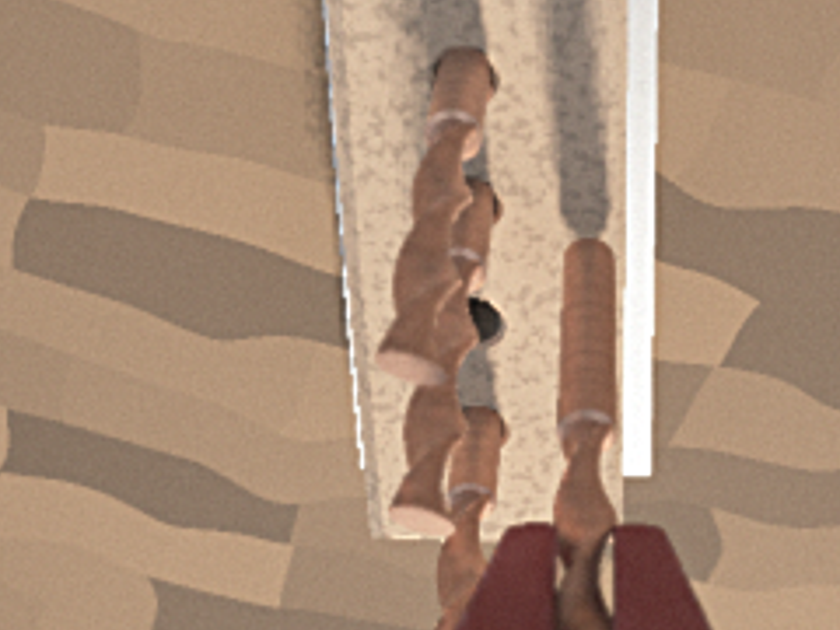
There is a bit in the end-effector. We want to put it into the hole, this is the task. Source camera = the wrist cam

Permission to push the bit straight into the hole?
No. Shift the bit 9.4 mm to the left and 8.5 mm further from the camera. Then guide it straight in.
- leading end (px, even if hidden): x=589, y=256
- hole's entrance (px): x=473, y=323
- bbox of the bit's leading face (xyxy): [568, 239, 609, 273]
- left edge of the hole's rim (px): x=445, y=320
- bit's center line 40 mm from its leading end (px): x=584, y=595
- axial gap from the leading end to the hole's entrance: 1.1 mm
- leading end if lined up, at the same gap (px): x=472, y=330
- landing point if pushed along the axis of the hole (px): x=589, y=249
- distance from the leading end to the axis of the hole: 12.7 mm
